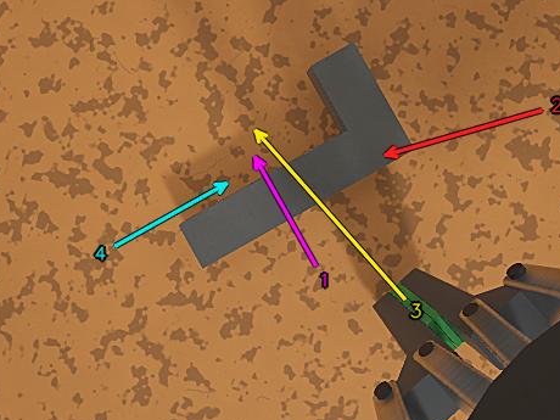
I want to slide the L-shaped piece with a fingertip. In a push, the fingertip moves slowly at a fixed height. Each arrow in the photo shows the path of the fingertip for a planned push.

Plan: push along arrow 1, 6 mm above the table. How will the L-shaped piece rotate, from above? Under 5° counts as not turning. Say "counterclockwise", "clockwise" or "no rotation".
clockwise
